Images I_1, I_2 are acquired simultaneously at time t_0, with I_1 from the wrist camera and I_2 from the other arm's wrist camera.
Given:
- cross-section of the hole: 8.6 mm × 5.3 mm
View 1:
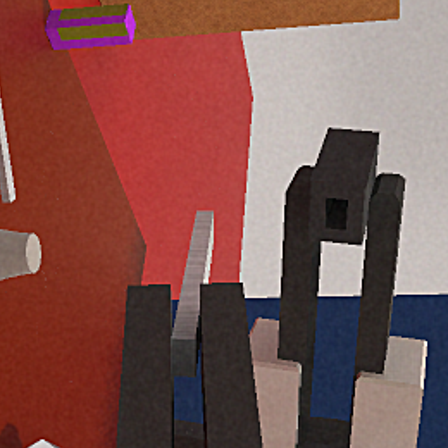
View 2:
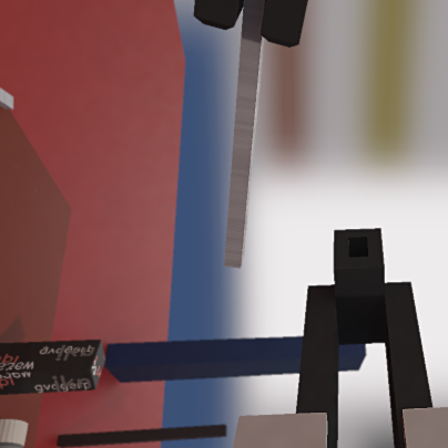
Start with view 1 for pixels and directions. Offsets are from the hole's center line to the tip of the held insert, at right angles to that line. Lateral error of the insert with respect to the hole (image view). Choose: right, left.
Left
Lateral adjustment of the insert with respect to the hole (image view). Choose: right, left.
Right
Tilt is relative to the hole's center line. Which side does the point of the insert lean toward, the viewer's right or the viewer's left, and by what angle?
The viewer's left, 8°
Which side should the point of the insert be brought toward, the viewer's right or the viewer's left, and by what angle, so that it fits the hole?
The viewer's right, 8°
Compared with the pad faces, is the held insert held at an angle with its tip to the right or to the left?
Right
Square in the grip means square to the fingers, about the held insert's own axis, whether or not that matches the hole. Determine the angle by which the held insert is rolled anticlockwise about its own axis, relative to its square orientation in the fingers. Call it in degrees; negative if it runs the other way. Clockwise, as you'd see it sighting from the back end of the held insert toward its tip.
0
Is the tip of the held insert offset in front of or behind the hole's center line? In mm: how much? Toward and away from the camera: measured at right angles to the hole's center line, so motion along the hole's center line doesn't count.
Behind, 16.0 mm
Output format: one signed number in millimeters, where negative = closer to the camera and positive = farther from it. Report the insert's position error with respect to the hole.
16.0
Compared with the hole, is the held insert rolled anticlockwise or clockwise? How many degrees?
Anticlockwise, 1°
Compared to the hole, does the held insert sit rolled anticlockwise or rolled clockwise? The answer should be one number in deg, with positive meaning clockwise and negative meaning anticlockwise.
-1
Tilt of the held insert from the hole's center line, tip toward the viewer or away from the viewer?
Away
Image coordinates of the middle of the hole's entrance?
(336, 214)
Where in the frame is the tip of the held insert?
(205, 225)
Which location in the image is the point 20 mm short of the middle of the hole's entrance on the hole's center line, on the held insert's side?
(323, 257)
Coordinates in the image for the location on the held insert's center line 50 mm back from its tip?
(191, 307)
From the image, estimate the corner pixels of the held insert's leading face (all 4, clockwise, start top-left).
(196, 211), (213, 211), (213, 239), (197, 239)
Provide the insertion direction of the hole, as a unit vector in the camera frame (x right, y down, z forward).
[0.26, -0.52, 0.82]
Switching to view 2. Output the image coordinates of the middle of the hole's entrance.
(358, 246)
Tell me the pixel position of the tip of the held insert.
(234, 260)
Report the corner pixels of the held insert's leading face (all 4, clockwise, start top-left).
(228, 252), (244, 254), (240, 268), (224, 266)
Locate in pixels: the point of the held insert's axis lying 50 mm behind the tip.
(250, 65)
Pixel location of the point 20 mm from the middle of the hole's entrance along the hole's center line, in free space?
(355, 185)
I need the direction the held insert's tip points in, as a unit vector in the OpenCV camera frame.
[-0.18, 0.86, 0.47]
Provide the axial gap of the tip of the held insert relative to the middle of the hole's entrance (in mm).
2.1 mm
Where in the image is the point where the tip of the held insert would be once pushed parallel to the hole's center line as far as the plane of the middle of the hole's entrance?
(235, 266)
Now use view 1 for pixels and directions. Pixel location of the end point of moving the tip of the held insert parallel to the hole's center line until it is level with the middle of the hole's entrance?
(207, 221)
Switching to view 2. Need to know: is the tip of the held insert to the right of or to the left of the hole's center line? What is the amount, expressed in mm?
Left, 33.1 mm
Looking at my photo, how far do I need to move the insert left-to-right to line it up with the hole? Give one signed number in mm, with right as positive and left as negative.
+33.1 mm
